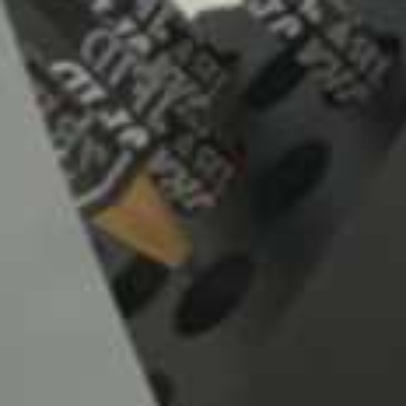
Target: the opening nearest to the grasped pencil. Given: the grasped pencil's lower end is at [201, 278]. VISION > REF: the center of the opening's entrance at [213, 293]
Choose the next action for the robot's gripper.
It's lined up and straight, so guide it straight in.
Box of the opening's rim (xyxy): [173, 251, 255, 337]
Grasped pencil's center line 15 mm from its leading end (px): [100, 176]
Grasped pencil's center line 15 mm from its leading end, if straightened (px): [100, 176]
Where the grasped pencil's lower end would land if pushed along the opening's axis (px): [214, 291]
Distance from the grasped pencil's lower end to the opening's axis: 0.3 mm
